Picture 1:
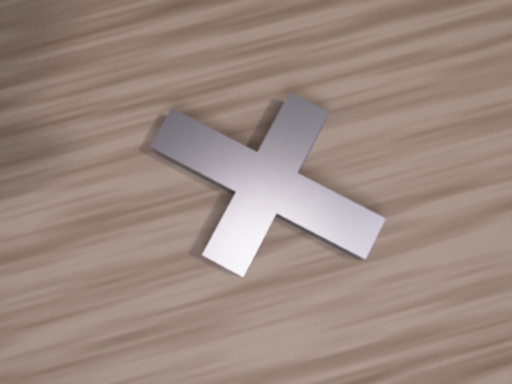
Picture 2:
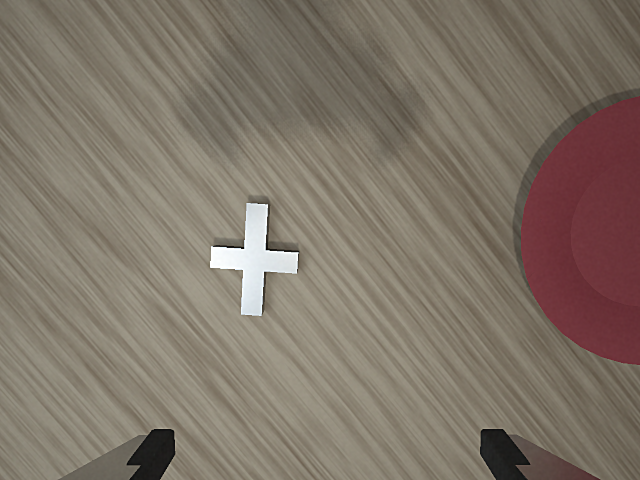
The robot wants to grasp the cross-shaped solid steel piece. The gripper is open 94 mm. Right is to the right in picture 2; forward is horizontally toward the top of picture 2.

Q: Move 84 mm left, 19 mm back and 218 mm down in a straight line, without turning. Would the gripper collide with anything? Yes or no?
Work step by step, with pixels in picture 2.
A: Path of the gripper's tip: (326, 442) to (228, 311)
Height above the table: 212 mm to -6 mm
After 229 mm, a finger hits the table at (166, 308).
Answer: Yes
